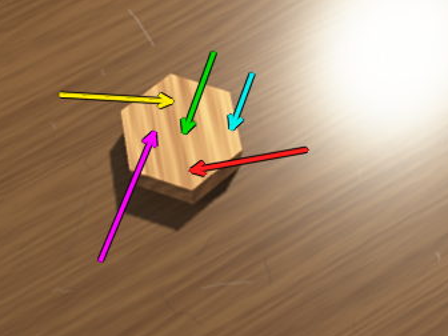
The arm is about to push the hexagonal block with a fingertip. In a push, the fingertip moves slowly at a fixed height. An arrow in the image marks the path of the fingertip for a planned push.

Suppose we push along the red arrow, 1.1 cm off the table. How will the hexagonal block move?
It slides, and turns clockwise by about 45° (seen from above).

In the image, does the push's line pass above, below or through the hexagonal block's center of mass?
Below it

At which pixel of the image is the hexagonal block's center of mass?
(182, 138)

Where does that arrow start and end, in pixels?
From (305, 149) to (192, 170)
